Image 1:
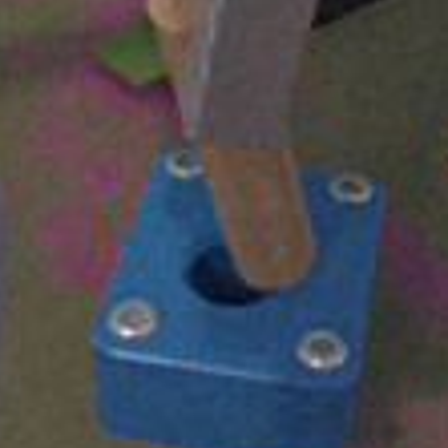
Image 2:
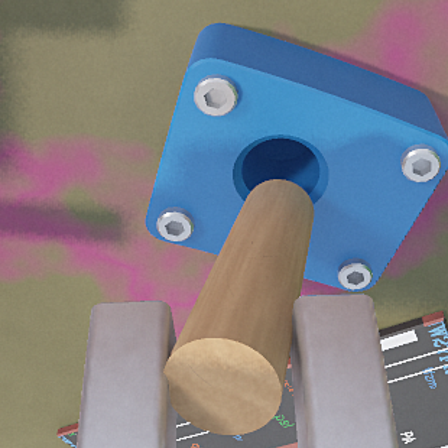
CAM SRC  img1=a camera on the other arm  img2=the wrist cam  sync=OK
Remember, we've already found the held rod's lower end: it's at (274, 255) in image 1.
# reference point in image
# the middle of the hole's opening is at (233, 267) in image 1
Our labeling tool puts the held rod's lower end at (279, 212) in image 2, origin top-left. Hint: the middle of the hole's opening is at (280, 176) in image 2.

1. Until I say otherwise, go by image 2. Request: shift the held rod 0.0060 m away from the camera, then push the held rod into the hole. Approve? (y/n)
No. That move goes the wrong way. Tilt the held rod's back end 6.5° right and 15.5° away from the camera, pivoting on its leading end. Move the held rod 0.0060 m toward the camera. Then guide it straight in.
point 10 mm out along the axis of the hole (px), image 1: (237, 217)
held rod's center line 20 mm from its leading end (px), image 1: (249, 167)
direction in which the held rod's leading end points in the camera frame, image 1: [0.12, 0.59, 0.80]
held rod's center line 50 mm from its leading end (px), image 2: (221, 389)
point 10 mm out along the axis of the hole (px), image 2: (281, 210)
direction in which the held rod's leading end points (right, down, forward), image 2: [0.17, -0.56, 0.81]
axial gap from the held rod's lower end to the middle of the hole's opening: 0.0022 m
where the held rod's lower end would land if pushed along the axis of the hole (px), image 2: (278, 205)
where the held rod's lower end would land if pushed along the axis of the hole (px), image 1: (273, 265)
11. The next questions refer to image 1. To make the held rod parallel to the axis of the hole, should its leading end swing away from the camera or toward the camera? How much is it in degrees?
toward, 10.1°
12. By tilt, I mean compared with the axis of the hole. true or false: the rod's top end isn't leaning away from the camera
true
